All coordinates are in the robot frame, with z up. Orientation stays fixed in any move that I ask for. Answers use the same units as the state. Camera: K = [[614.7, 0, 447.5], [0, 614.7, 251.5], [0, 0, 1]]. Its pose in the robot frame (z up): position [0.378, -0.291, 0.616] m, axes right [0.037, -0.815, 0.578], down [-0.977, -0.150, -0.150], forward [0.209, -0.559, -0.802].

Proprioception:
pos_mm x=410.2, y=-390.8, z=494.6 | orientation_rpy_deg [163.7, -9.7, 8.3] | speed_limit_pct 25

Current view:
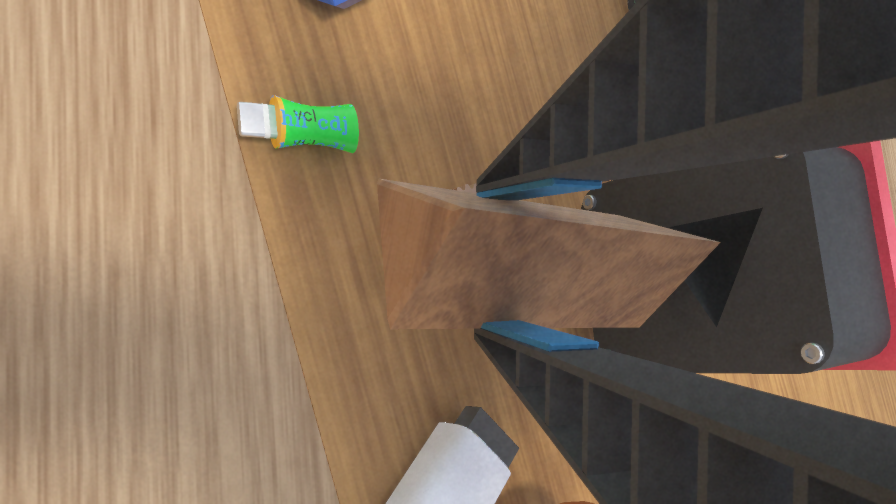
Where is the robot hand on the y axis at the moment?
-390.8 mm
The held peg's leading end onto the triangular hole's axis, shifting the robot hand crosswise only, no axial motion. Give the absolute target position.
x=410.7, y=-390.7, z=504.7
